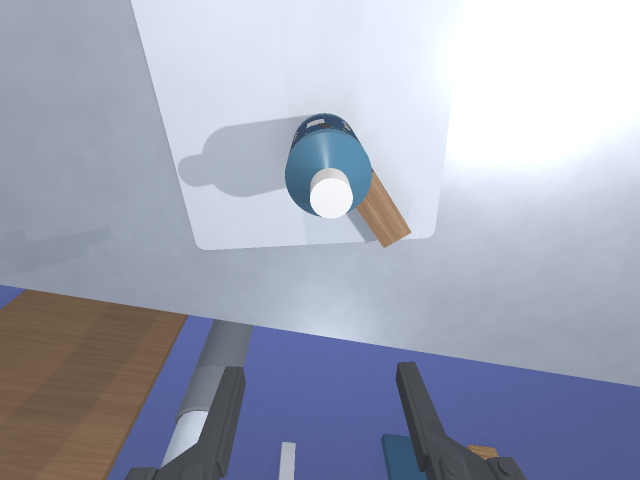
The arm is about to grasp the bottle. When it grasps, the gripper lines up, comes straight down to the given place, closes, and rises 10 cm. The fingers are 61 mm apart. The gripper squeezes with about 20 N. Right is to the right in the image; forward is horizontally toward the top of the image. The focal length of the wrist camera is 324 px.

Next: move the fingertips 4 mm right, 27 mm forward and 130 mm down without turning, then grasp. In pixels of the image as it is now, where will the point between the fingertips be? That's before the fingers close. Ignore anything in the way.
(322, 195)

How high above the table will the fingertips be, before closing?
133 mm

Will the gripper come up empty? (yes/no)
no
